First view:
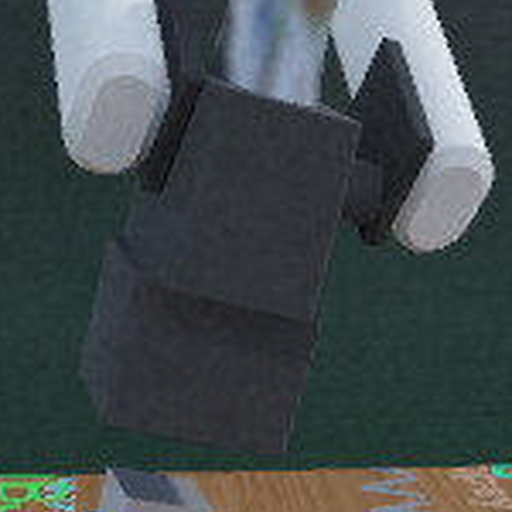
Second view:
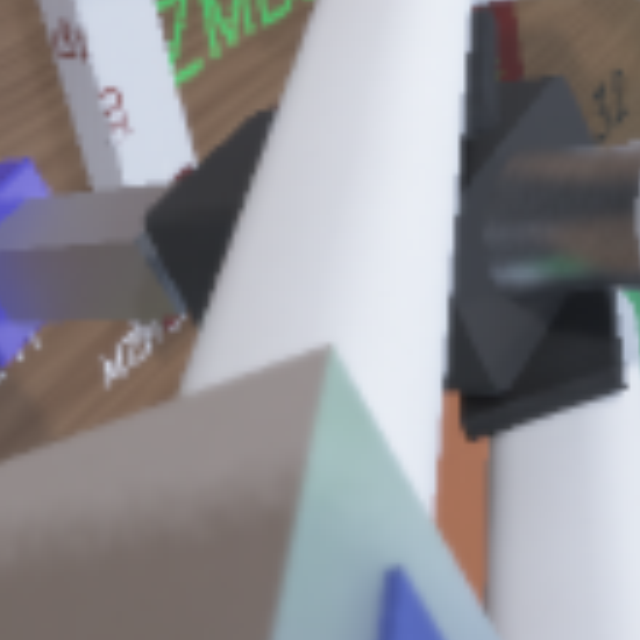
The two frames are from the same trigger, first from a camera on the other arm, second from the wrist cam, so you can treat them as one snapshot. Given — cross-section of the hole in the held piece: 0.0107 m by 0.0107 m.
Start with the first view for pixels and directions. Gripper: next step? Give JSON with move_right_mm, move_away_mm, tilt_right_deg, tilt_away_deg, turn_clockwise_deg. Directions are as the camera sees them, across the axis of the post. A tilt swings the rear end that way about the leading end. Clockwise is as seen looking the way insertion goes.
{"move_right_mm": 0.1, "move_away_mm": 0.0, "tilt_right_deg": 0, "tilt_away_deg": 0, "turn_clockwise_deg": -4}
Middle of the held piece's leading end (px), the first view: (178, 414)
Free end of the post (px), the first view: (160, 488)
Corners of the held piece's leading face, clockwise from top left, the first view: (76, 370), (243, 404), (286, 461), (103, 427)
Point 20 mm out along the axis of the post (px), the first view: (204, 314)
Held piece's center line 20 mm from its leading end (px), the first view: (224, 233)
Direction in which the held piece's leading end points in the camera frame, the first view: [-0.27, 0.89, 0.38]
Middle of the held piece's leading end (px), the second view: (245, 243)
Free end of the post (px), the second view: (186, 247)
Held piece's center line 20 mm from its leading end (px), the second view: (399, 232)
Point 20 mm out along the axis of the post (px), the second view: (328, 236)
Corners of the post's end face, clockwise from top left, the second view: (191, 179), (235, 253), (180, 317), (133, 240)
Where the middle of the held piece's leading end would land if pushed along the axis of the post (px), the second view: (186, 247)
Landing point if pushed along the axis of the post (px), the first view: (159, 488)
